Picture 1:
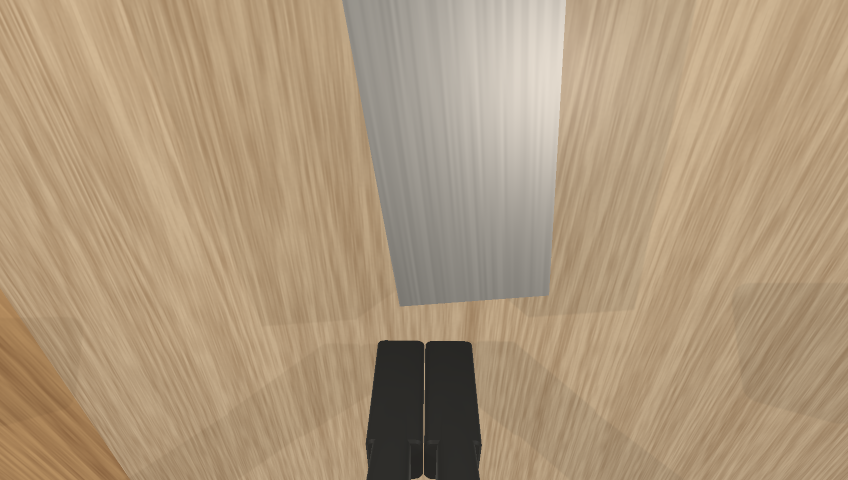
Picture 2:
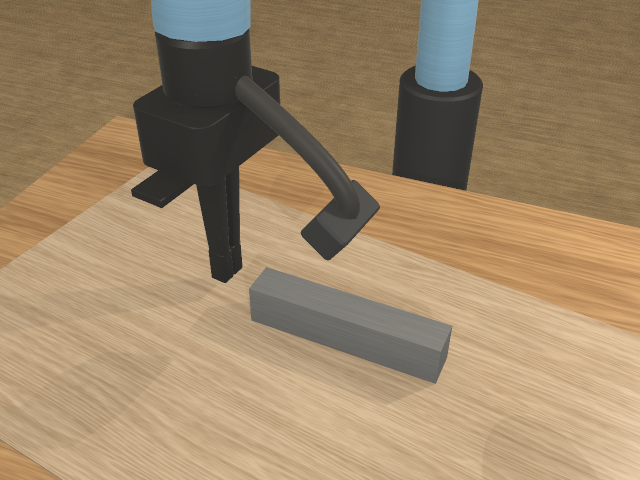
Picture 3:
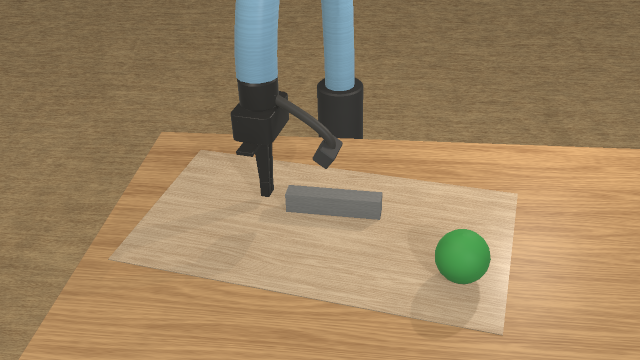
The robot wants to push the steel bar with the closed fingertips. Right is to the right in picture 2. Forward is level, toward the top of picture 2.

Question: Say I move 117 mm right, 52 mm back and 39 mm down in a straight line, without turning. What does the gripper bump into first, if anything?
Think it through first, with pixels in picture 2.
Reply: Path of the gripper's tip: [227, 272] to [384, 359]
Height above the table: 14 mm to -25 mm
After 28 mm, a finger hits the steel bar at [262, 271].
Answer: The steel bar
